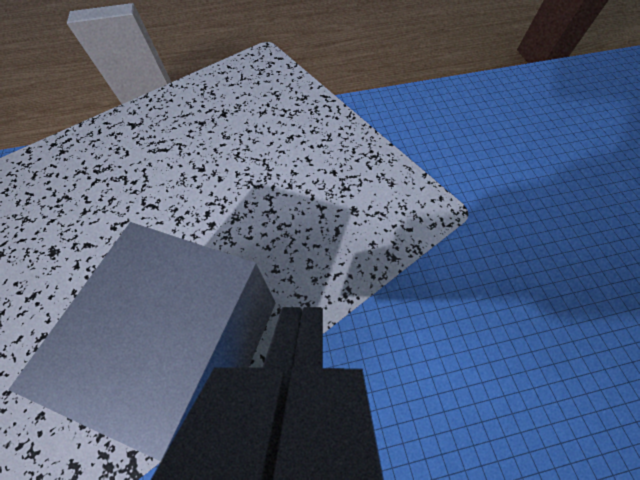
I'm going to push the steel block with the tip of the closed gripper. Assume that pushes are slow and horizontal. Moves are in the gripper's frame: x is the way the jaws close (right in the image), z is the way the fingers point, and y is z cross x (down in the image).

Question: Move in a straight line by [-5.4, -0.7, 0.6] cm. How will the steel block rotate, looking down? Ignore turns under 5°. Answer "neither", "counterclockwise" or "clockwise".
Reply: counterclockwise
